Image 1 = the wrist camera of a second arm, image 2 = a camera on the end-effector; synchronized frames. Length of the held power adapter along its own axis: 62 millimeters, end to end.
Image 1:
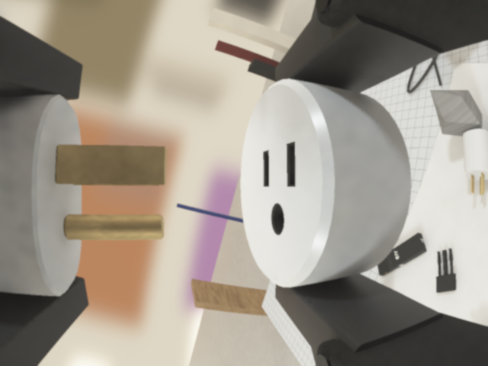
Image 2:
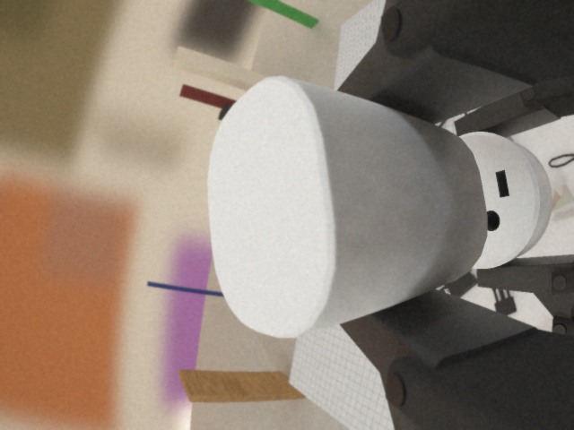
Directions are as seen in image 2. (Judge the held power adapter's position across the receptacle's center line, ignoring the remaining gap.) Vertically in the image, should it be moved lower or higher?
Higher

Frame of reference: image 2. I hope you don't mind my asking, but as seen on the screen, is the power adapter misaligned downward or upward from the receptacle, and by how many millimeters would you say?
Downward, 1 mm

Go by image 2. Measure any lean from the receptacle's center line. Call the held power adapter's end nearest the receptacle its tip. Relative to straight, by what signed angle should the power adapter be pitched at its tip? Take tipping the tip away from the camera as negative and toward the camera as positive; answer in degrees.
+4°

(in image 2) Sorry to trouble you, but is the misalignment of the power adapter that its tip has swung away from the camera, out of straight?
Yes

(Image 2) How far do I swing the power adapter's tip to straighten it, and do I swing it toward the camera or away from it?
4°, toward the camera
